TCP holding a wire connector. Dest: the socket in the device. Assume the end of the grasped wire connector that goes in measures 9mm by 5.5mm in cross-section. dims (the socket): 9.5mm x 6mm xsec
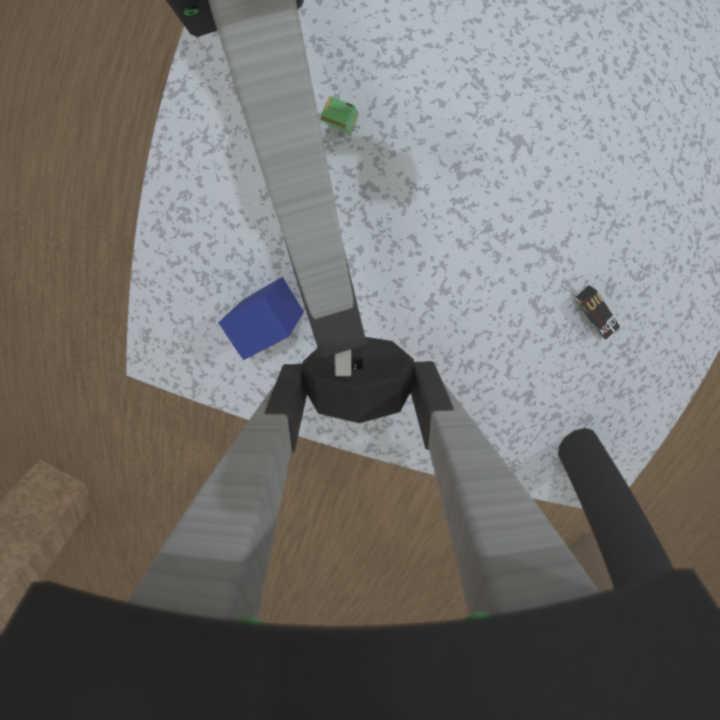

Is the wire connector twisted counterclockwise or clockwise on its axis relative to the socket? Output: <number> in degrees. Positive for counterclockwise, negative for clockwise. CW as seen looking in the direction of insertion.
0
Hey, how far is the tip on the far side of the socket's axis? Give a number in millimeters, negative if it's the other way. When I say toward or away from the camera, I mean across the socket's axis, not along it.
-9.5
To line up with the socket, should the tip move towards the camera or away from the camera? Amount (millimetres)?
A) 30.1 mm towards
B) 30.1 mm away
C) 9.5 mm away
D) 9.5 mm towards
C
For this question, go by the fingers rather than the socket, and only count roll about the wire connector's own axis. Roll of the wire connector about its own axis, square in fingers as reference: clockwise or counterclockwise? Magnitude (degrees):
12° clockwise
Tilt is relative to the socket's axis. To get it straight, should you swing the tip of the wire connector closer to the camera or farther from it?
farther
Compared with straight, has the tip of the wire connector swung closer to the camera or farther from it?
closer
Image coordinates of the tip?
(343, 371)
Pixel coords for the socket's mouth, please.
(355, 363)
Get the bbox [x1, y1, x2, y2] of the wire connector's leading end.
[335, 366, 351, 376]
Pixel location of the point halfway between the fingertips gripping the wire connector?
(336, 331)
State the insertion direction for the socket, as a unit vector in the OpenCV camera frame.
[0.01, 0.88, 0.47]
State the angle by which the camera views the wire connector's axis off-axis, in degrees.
68
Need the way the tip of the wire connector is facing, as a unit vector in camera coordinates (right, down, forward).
[0.02, 0.94, 0.35]
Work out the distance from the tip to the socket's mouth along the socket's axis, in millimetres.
1.9
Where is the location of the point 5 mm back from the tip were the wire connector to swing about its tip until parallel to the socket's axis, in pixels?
(343, 359)
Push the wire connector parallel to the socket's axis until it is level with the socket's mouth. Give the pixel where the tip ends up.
(343, 376)
